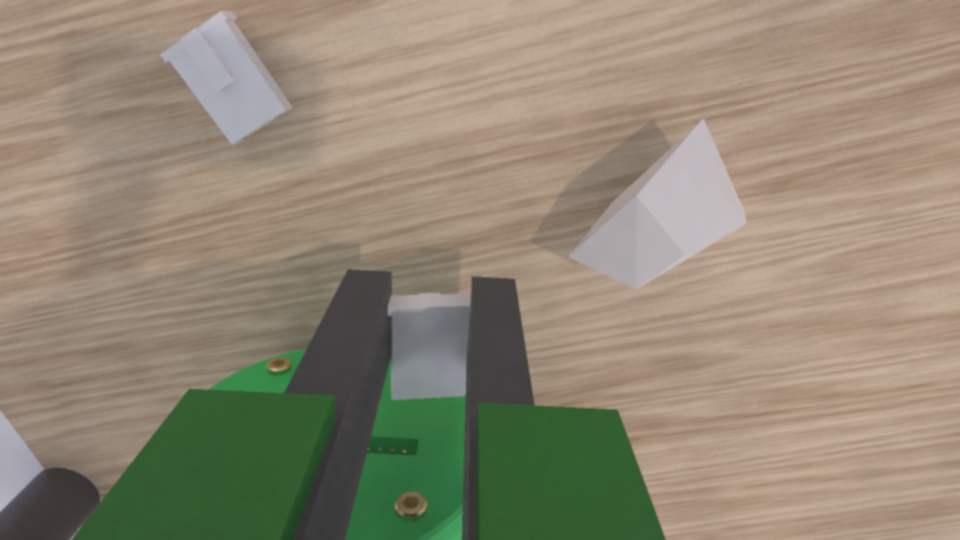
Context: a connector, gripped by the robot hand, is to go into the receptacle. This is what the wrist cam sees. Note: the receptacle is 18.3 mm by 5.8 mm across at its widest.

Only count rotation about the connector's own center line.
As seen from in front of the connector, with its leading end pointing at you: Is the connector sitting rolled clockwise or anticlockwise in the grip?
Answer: clockwise
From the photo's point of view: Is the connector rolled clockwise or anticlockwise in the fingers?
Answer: anticlockwise
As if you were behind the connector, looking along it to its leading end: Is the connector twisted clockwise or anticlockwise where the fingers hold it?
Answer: anticlockwise
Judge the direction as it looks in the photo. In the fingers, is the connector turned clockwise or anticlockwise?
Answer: anticlockwise
